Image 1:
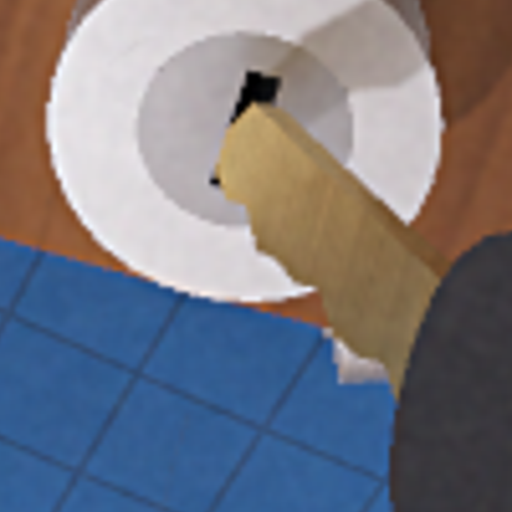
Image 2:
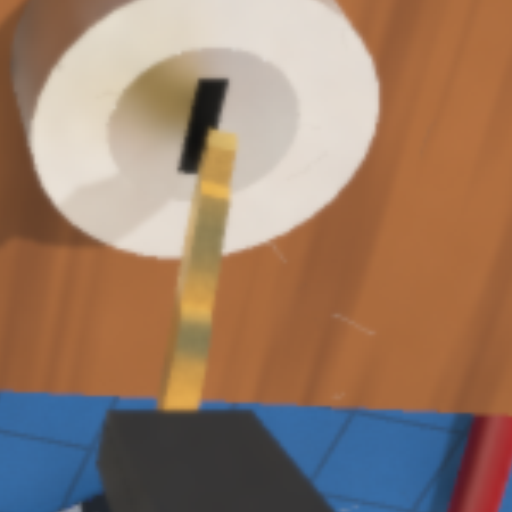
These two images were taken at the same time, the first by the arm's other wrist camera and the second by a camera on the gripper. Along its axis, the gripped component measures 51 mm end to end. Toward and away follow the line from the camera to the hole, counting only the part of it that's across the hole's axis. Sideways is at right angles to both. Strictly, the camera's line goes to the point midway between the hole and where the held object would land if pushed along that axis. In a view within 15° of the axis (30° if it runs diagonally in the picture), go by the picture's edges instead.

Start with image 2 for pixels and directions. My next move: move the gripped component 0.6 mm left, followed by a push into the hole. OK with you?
No. Swing the gripped component's tail end 21° right, pivoting on its tip. Then make that move, and guide it straight in.
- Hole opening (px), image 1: (245, 132)
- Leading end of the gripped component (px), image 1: (234, 152)
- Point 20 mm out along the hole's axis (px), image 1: (240, 286)
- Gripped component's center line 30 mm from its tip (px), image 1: (426, 351)
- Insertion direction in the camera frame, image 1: [-0.14, -0.35, 0.93]
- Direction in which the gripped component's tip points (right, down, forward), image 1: [-0.48, -0.25, 0.84]
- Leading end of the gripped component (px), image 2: (219, 143)
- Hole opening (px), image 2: (202, 126)
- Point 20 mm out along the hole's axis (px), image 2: (275, 287)
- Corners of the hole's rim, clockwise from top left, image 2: (198, 77), (229, 78), (206, 173), (176, 172)
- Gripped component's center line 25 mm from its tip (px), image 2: (180, 393)
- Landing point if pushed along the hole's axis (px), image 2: (210, 123)
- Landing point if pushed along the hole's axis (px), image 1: (235, 134)
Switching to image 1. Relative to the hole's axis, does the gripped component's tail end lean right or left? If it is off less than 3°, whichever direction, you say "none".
Right
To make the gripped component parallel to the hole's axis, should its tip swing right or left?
Right
